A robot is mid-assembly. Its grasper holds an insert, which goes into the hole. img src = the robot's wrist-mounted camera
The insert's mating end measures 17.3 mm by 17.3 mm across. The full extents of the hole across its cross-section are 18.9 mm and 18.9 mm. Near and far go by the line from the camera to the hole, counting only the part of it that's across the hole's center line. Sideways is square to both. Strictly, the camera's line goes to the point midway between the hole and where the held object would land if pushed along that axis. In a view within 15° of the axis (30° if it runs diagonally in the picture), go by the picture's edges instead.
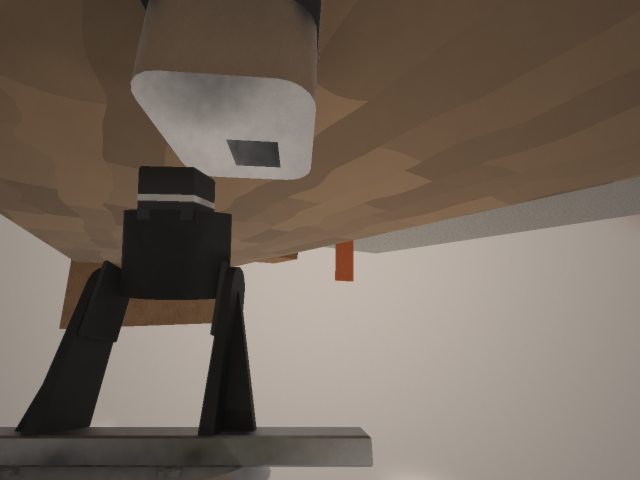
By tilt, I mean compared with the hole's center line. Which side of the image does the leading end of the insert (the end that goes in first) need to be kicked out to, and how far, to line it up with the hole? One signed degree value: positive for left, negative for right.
-4°
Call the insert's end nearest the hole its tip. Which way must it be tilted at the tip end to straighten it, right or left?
right
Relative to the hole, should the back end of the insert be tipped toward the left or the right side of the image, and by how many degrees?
Toward the left side, 4 degrees
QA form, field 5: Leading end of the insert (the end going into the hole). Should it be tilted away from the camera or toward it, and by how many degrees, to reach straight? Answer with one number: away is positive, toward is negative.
13°
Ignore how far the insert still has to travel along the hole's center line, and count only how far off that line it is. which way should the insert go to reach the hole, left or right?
right
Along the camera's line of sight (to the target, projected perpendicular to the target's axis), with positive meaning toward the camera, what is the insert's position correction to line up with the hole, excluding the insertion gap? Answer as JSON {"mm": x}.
{"mm": -6.6}
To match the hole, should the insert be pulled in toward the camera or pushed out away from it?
Pushed out
